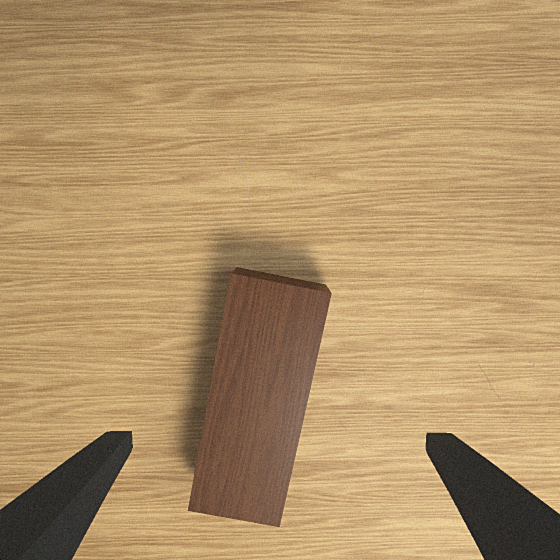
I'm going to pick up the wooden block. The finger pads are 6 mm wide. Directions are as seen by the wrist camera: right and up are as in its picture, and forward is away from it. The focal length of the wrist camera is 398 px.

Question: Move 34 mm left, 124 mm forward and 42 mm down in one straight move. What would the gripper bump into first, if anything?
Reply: The wooden block

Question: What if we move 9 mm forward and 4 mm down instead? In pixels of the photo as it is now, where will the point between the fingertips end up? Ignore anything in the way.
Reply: (279, 441)

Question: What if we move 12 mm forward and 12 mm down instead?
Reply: (277, 461)

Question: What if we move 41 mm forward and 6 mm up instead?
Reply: (279, 379)

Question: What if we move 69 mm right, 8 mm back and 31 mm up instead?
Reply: (549, 331)
